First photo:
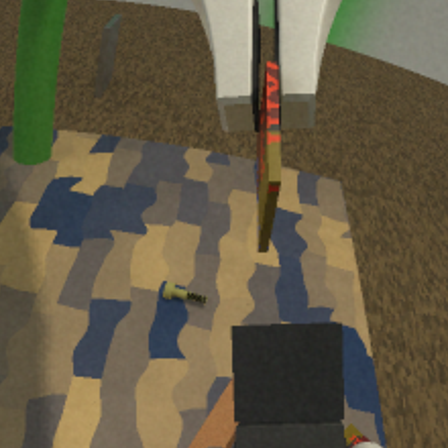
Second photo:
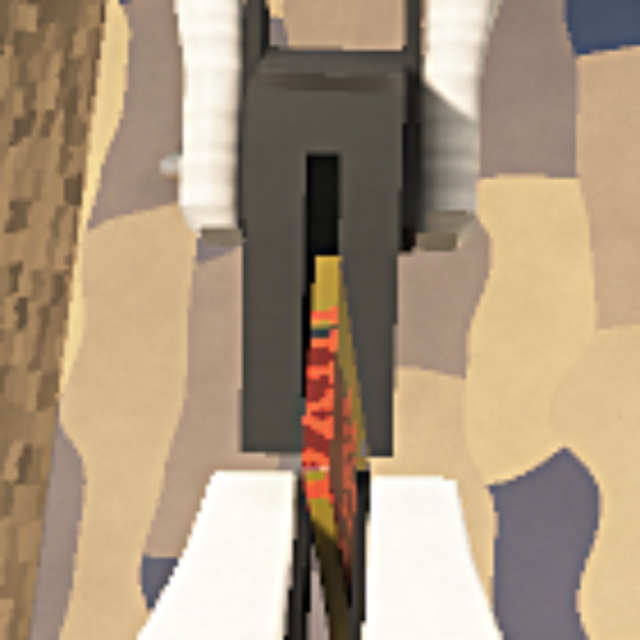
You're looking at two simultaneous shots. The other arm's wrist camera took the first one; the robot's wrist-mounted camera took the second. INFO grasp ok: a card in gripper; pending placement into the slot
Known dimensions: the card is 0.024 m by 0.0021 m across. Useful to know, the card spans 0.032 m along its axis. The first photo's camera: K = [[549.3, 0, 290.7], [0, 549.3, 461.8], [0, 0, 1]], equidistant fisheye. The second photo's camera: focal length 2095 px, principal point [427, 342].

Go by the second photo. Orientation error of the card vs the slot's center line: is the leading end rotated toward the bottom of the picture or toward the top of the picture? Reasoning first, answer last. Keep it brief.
Leading end at [344, 367]
30 mm back along its center line: [335, 575]
If it were straight, that would be at [334, 467]
The difference has a component of 114.9 px toward the bottom of the picture
At about 12.06 px/mm, that's 114.9 / 12.06 = 9.5 mm
Its tail end leans asin(9.5 / 30) = 18° that way, so its leading end points toward the top of the picture
=> Up
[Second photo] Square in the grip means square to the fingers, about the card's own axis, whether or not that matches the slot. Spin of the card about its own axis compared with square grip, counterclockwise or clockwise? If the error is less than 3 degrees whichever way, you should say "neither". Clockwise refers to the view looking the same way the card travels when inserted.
Counterclockwise
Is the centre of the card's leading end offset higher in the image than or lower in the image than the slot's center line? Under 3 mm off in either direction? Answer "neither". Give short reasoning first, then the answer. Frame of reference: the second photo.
Leading end at [344, 367], slot at [320, 277]
Gap along the axis ≈ 21.1 mm
Pushed straight in, it lands at [349, 313]
Its miss has a component of 36.1 px toward the bottom of the picture
Scale that way ≈ 9.64 px/mm
Offset = 36.1 / 9.64 = 3.7 mm
=> Lower
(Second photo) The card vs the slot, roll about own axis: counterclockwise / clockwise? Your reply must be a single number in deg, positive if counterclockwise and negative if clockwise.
8
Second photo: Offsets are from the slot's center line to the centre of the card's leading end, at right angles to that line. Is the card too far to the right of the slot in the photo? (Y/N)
Y
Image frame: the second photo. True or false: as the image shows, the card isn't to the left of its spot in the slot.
True
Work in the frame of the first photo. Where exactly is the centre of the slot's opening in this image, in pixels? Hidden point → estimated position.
[287, 331]
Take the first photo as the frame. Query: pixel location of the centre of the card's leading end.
[268, 221]
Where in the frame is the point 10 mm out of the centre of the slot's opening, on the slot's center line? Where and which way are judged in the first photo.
[286, 275]
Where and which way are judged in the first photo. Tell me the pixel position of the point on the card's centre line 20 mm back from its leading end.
[266, 141]
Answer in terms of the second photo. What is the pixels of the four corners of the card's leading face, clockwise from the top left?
[316, 255], [339, 253], [370, 471], [348, 473]
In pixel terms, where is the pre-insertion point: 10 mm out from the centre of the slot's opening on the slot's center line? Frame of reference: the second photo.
[316, 300]
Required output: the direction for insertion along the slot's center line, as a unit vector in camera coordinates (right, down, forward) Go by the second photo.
[-0.01, -0.25, 0.97]
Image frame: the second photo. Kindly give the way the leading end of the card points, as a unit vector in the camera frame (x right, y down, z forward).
[-0.01, -0.54, 0.84]
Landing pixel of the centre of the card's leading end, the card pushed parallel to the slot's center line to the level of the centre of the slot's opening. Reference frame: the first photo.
[271, 333]
